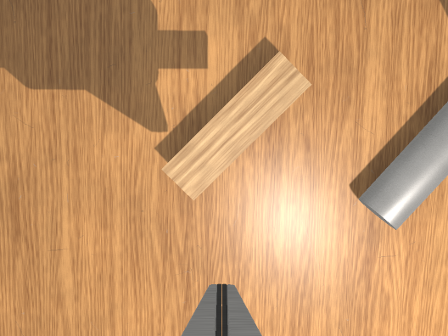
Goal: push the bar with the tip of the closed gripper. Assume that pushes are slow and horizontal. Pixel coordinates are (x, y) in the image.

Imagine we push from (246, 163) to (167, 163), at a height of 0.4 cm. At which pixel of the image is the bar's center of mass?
(235, 126)

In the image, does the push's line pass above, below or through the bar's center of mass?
Below it

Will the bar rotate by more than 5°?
Yes.
